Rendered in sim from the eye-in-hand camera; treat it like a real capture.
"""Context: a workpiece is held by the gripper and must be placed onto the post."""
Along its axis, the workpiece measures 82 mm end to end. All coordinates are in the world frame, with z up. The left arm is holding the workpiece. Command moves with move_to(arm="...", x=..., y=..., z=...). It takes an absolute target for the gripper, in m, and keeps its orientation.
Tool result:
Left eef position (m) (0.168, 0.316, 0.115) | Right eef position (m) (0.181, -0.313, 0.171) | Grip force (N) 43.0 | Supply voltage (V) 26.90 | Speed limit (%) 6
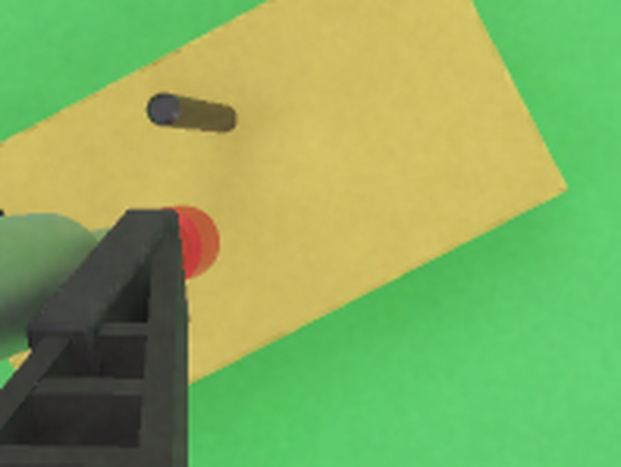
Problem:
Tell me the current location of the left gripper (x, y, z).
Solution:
(0.168, 0.316, 0.115)
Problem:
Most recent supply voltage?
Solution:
26.90 V
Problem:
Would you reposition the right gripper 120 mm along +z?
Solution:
move_to(arm="right", x=0.181, y=-0.313, z=0.291)
